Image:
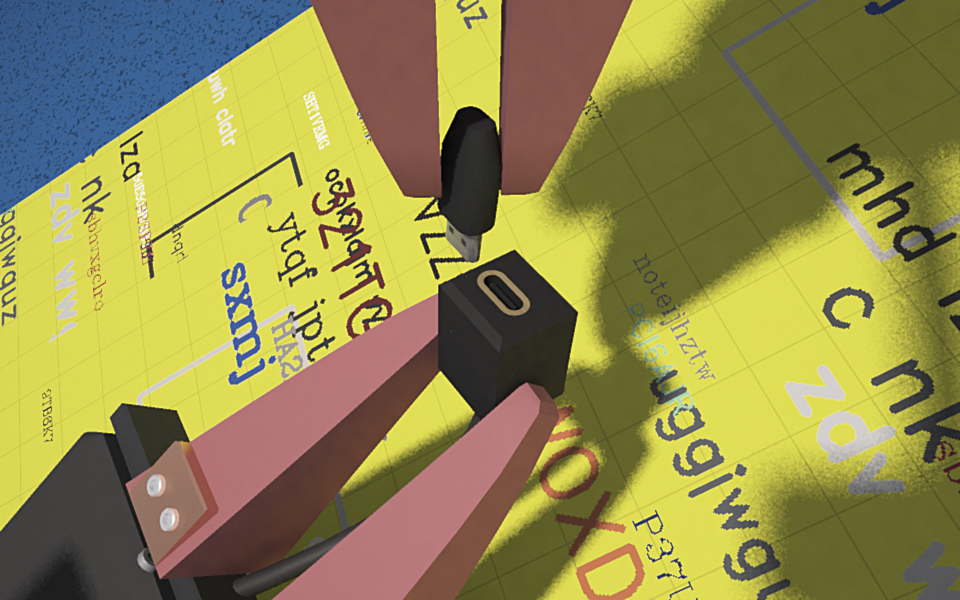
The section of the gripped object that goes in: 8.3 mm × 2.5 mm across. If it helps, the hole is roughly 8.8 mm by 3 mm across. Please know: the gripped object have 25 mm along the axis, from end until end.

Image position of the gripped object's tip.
(462, 248)

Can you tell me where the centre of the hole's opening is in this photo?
(503, 292)

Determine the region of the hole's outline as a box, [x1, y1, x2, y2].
[483, 275, 523, 310]

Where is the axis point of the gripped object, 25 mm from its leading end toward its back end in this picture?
(475, 121)

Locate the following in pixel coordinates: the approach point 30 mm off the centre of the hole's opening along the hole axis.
(516, 139)

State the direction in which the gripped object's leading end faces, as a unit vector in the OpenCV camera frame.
[-0.09, 0.70, 0.71]

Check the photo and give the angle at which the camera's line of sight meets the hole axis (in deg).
43°

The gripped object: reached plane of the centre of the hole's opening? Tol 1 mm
yes

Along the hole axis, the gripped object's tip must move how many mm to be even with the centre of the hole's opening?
0.7 mm

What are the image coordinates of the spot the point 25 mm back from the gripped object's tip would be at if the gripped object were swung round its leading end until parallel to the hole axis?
(466, 124)

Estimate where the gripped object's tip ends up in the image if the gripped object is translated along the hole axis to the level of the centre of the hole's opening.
(462, 251)

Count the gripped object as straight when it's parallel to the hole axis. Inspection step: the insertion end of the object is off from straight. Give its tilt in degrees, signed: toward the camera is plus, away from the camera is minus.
2°

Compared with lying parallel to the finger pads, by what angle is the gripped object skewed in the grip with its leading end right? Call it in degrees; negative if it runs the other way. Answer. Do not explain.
-5

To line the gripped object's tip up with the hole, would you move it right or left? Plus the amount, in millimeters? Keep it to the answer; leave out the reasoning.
right, 7.2 mm

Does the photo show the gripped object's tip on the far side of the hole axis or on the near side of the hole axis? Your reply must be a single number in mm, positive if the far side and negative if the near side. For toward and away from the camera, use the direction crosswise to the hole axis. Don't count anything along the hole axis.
8.9

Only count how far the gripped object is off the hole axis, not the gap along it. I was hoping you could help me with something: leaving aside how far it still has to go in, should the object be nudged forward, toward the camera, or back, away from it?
forward

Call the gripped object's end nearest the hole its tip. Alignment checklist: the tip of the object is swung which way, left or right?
left

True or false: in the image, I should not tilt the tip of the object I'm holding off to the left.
True

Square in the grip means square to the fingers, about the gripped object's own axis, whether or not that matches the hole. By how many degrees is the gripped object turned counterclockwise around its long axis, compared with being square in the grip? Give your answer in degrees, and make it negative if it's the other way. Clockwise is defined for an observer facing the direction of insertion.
32

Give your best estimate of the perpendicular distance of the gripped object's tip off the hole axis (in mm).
11.4 mm
